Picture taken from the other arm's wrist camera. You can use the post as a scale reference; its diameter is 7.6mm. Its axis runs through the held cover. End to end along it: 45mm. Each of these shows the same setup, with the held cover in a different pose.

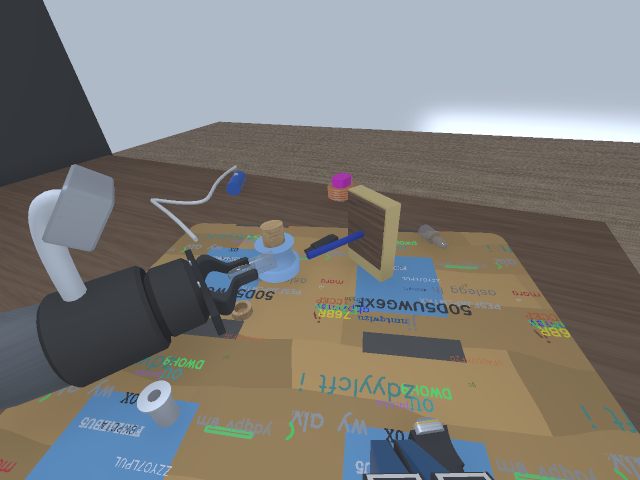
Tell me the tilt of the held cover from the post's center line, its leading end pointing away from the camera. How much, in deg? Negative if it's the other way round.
-15
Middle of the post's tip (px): (307, 256)
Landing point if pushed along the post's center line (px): (303, 247)
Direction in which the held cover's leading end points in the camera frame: [0.92, -0.35, 0.18]

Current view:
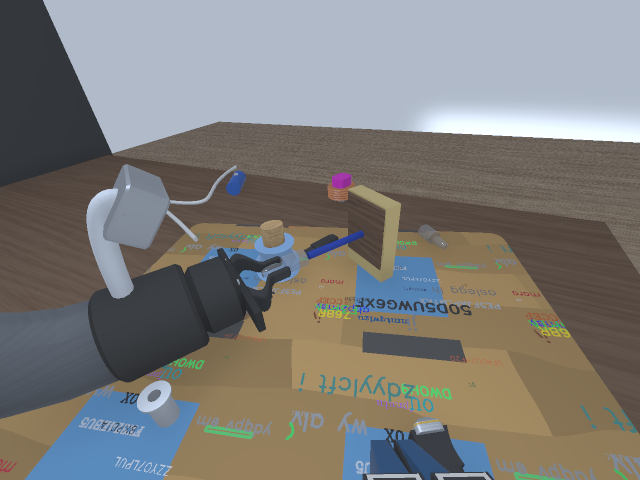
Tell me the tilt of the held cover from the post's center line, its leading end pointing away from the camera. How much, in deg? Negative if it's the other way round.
0
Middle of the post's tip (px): (307, 256)
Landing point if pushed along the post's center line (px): (307, 255)
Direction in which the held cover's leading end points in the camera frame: [0.84, -0.33, 0.42]

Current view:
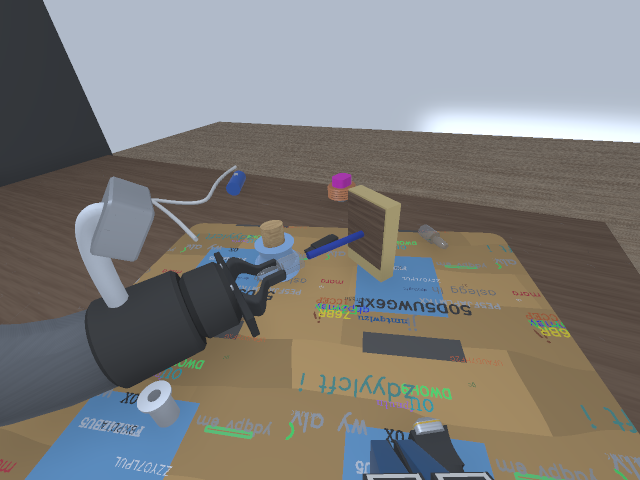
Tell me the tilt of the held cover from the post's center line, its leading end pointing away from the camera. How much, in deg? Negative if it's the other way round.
-3
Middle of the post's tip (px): (307, 256)
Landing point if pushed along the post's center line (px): (308, 256)
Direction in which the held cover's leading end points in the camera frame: [0.85, -0.37, 0.38]
